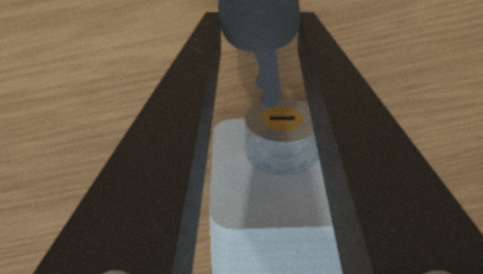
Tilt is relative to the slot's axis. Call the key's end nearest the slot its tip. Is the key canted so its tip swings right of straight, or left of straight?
Right
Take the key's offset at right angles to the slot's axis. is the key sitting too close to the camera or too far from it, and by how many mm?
too close to the camera, 1.5 mm
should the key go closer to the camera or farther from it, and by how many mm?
farther from the camera, 1.5 mm
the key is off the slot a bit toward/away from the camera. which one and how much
toward, 1.5 mm
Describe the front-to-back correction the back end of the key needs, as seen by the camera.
Leaning toward the camera
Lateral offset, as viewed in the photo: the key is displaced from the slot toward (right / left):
Left
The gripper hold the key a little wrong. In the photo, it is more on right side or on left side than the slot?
Left side
